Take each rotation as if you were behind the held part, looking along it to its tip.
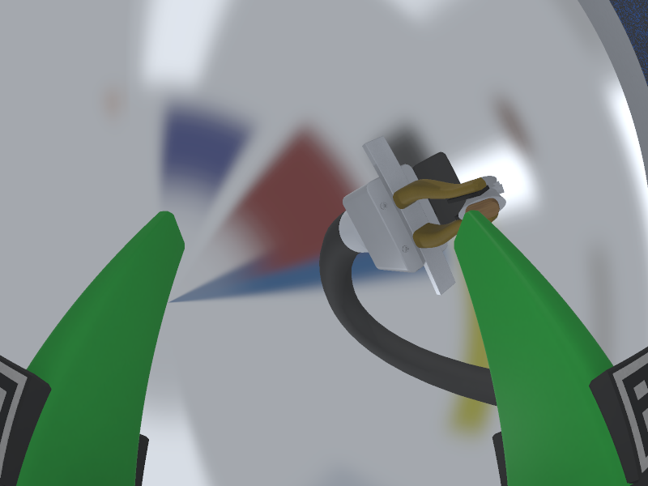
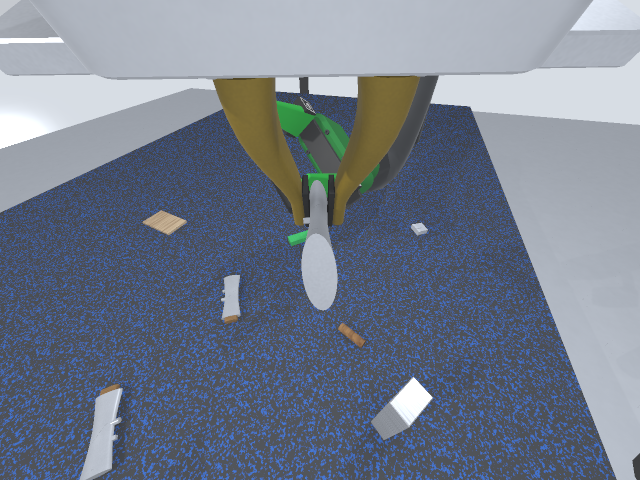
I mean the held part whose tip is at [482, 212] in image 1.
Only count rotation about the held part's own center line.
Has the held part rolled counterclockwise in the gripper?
Yes
